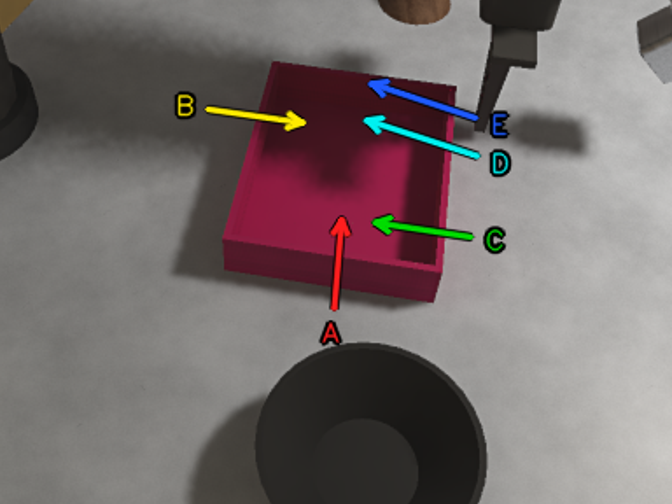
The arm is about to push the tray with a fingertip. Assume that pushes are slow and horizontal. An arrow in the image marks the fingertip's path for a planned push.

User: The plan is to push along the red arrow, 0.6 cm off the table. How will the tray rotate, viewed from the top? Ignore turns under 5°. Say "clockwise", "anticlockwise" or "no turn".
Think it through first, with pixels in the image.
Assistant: The push goes from (334, 308) to (341, 219).
In the image, it goes mostly up.
The center of mass is at (346, 179). Projected to the push's height, it's at (345, 183).
The push's line passes through the center of mass.
Pushing up, through the center of mass, slides it with almost no turn.
Answer: no turn
